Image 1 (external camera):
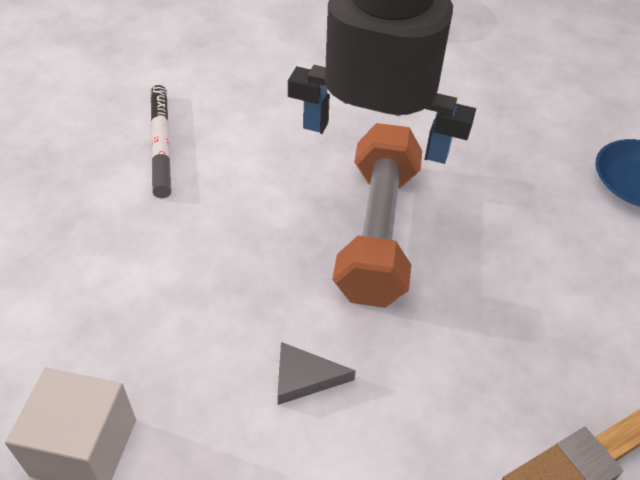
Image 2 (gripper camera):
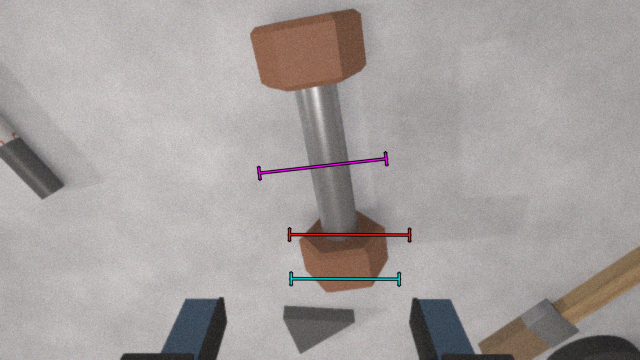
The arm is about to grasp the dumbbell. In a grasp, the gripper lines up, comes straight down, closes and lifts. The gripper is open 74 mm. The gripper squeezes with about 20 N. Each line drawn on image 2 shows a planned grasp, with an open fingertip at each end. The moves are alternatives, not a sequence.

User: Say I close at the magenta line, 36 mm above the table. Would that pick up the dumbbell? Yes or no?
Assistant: No

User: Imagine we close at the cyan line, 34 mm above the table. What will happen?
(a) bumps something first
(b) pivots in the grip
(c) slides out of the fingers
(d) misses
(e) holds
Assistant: c

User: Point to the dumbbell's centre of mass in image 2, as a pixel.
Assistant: [328, 162]
